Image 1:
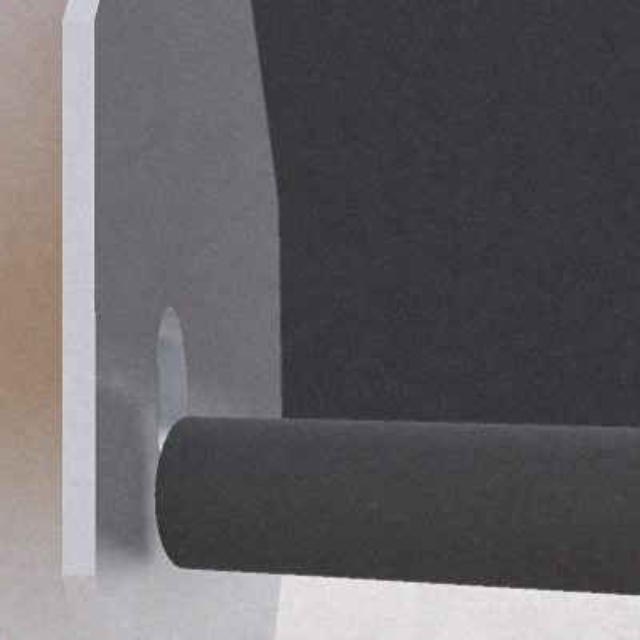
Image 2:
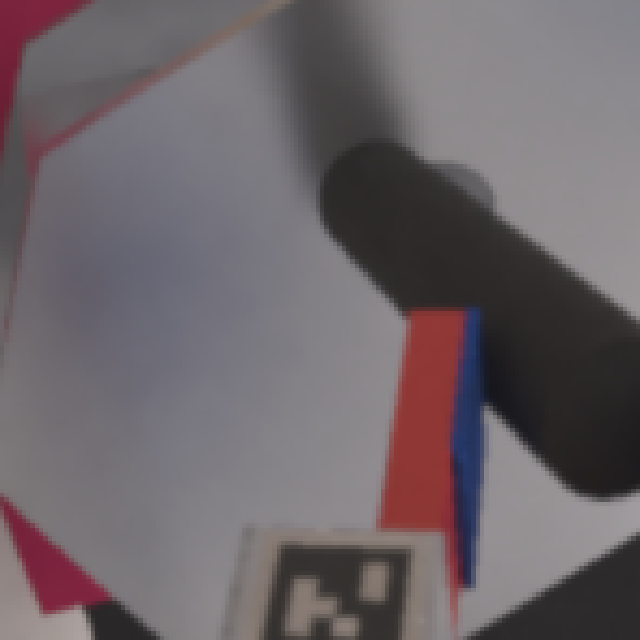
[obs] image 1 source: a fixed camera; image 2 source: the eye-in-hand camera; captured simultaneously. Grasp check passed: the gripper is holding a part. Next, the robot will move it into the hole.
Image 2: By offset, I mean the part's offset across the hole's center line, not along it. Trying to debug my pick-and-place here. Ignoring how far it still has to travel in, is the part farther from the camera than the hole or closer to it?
Closer

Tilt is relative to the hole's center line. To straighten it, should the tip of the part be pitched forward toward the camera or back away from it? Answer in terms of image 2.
The tip should be pitched forward toward the camera.

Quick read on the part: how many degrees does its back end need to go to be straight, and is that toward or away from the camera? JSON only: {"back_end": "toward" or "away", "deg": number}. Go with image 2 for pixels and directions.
{"back_end": "away", "deg": 12.8}

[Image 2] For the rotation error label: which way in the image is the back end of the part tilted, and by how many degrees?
Right, 8.0°

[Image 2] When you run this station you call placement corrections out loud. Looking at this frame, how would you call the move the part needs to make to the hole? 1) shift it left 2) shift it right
2

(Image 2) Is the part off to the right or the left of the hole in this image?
The left

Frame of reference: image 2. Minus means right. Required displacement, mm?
-6.1 mm
